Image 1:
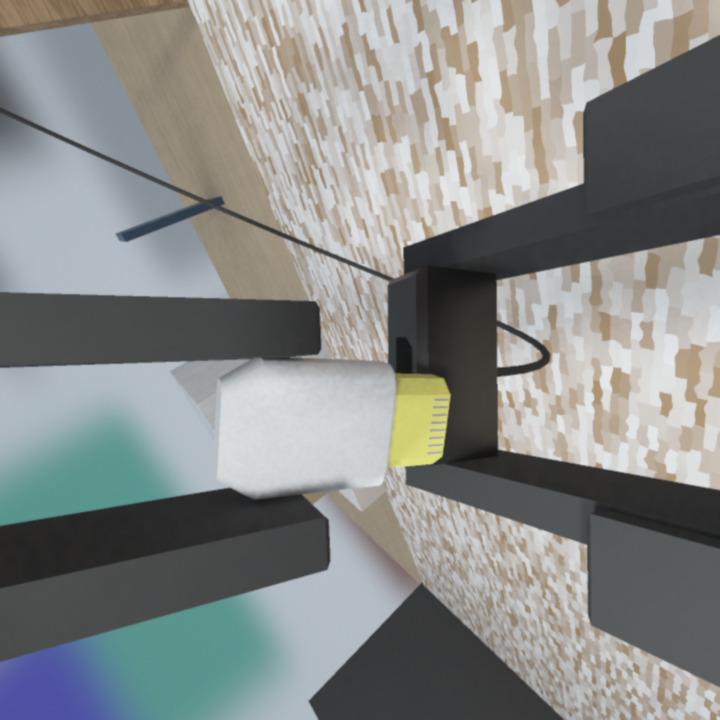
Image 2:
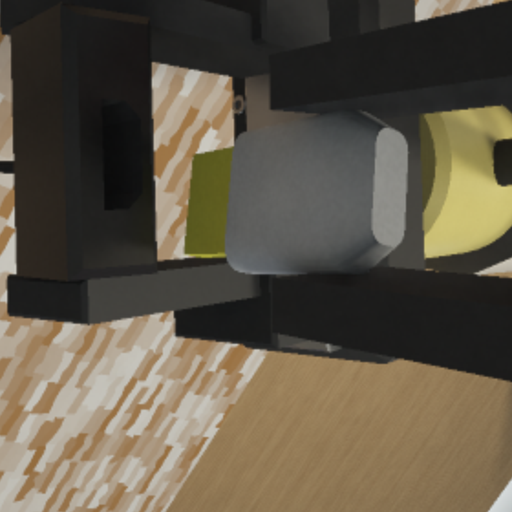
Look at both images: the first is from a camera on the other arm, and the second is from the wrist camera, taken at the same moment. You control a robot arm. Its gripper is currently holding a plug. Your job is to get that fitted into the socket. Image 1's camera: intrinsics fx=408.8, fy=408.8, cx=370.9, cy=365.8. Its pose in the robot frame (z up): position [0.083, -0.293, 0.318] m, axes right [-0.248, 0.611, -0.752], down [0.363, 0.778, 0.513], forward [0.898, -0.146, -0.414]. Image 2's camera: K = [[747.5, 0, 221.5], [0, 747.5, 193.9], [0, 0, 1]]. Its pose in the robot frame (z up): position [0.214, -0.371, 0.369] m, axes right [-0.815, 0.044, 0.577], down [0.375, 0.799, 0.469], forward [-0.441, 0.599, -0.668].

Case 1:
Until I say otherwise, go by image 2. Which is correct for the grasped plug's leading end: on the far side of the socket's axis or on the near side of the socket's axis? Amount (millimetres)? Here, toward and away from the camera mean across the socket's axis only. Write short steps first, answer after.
Image 2: leading end at x=203, y=207, socket at x=122, y=154
Image 1: leading end at x=436, y=420, socket at x=404, y=374
Let g be the gap along the axis, d the offset away from image 2's camera, and s the offset downward in image 2
s ≈ 10.4 mm
In image 2 it looks 12.6 mm out along the axis: 0.52 g + 0.85 d - 0.07 s = 12.6
In image 1 it looks -6.5 mm out along the axis: 0.86 g - 0.51 d - 0.03 s = -6.5
Solving: g = 1.5 mm, d = 14.7 mm
So: 14.7 mm to the far side

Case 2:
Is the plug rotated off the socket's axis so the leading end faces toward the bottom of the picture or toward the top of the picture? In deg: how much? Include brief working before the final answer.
Leading end at x=203, y=207
30 mm back along its center line: x=324, y=194
If it were straight, that would be at x=324, y=201
The difference has a component of 7.6 px toward the top of the picture
At about 6.75 px/mm, that's 7.6 / 6.75 = 1.1 mm
Its rear end leans asin(1.1 / 30) = 2° that way, so its leading end points toward the bottom of the picture
So: 2° down

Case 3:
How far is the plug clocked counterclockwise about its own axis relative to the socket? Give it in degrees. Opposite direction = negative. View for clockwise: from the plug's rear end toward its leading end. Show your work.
Across its leading end, its midline runs from x=198, y=257 to x=207, y=158
Matched to the socket, that would run from x=205, y=257 to x=200, y=157
So it's rolled about 10° clockwise
So: -10
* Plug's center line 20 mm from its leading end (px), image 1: x=346, y=424
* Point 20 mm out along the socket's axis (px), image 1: x=325, y=376
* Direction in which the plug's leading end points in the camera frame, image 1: [0.90, 0.03, 0.44]
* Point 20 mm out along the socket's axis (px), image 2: x=192, y=143
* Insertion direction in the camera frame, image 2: [-0.62, 0.04, 0.78]
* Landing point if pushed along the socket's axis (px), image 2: x=198, y=207
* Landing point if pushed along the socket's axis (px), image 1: x=443, y=420
